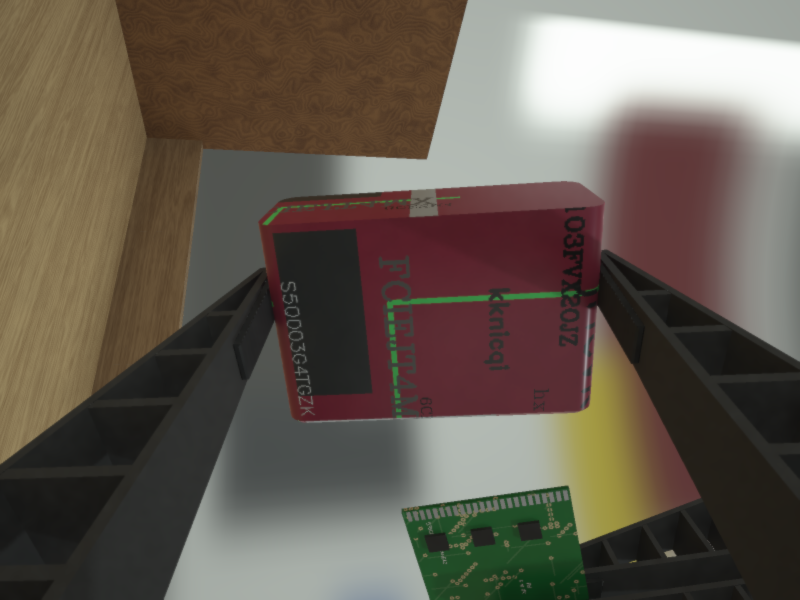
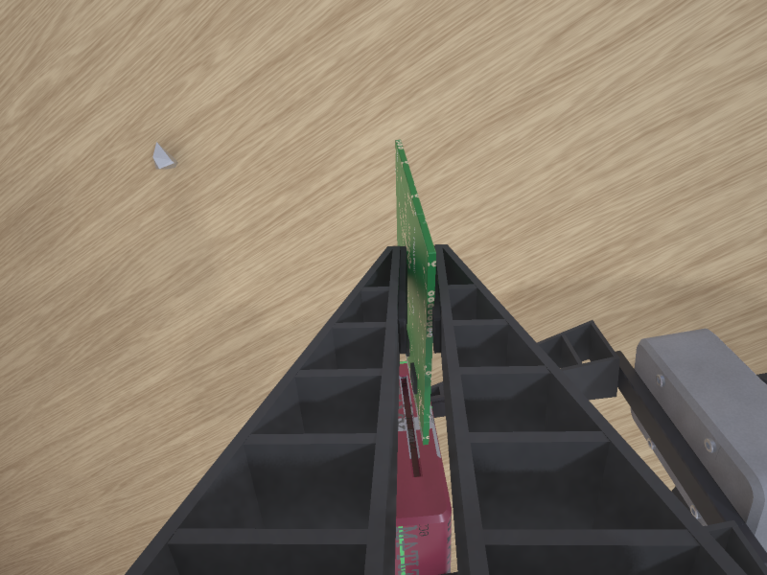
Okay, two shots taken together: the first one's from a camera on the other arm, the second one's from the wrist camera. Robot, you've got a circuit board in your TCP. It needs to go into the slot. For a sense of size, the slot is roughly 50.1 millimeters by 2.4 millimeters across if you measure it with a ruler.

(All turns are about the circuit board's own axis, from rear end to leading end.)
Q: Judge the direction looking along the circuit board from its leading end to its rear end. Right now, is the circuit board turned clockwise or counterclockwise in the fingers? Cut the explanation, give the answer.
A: Clockwise
